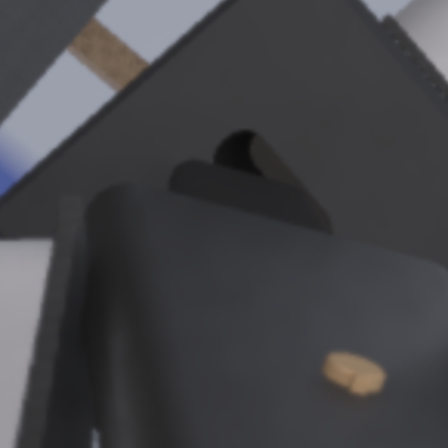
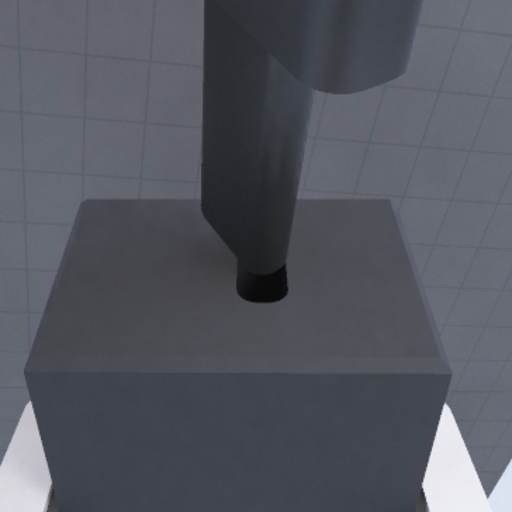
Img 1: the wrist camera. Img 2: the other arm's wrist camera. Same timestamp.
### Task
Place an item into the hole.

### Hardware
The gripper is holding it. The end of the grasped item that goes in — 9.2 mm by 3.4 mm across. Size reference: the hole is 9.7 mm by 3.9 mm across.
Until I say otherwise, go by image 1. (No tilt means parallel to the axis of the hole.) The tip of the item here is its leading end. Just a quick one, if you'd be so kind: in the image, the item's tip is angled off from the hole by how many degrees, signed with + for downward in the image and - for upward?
-10°
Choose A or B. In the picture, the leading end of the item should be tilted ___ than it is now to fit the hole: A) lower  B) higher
A
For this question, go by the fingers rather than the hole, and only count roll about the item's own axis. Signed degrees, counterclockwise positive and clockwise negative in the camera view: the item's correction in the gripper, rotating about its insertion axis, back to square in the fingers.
18°
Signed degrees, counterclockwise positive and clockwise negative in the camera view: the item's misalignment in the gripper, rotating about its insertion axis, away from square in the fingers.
-18°
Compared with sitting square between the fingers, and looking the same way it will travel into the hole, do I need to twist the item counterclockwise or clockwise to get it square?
counterclockwise
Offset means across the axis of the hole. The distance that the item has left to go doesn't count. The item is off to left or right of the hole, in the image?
Left
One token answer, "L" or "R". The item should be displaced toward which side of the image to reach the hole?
R
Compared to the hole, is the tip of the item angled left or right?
Left.
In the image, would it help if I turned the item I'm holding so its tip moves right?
Yes
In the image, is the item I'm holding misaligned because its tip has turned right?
No
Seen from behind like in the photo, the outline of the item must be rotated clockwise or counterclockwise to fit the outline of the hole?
clockwise
